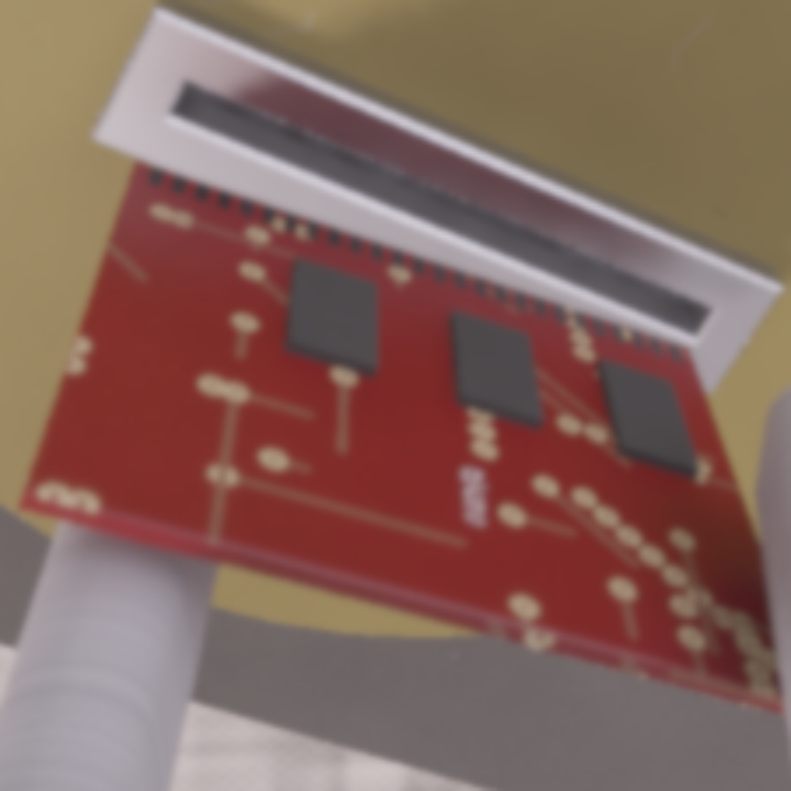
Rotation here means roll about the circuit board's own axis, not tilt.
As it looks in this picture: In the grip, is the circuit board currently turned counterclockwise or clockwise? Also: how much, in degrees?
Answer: clockwise, 22 deg
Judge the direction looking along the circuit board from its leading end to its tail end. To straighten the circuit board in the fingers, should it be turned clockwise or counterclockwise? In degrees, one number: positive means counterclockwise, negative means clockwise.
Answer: -22
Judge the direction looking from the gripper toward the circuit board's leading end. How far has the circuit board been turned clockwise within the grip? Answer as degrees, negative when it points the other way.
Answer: +22
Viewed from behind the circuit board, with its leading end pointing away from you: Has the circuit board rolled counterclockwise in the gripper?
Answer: no
